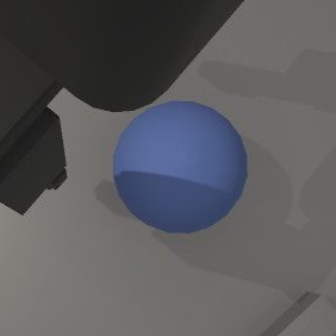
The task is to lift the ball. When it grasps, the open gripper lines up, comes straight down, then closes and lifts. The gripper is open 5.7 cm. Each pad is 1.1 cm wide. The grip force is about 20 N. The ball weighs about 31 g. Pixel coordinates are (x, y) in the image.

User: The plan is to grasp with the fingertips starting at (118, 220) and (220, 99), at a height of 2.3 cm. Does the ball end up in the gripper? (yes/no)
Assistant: yes
